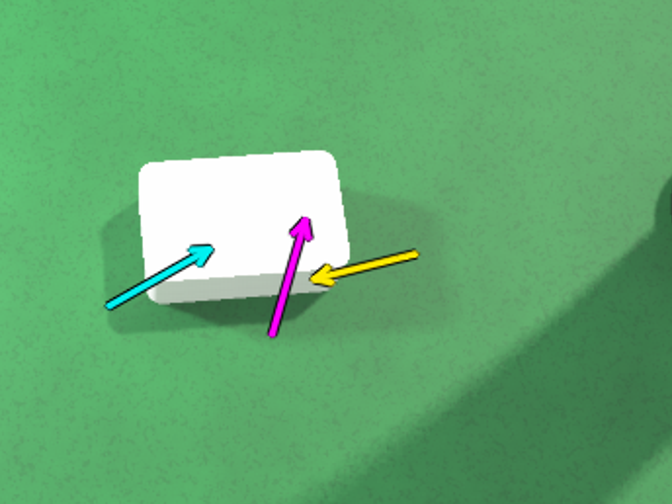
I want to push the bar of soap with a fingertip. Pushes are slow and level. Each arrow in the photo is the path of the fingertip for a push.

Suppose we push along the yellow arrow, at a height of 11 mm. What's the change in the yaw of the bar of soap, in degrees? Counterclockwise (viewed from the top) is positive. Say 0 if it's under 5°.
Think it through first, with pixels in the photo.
The push goes from (415, 254) to (314, 278).
In the photo, it goes mostly left.
The center of mass is at (239, 228).
The push's line passes below the center of mass.
Pushing left, below the center of mass, turns it clockwise.
Answer: -14
